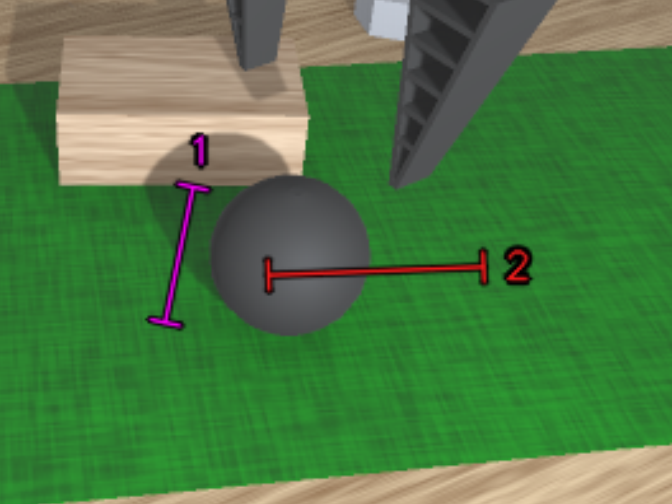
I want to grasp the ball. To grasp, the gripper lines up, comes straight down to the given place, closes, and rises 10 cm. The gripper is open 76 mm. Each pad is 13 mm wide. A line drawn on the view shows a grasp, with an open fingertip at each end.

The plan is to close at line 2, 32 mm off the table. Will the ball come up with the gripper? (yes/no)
no
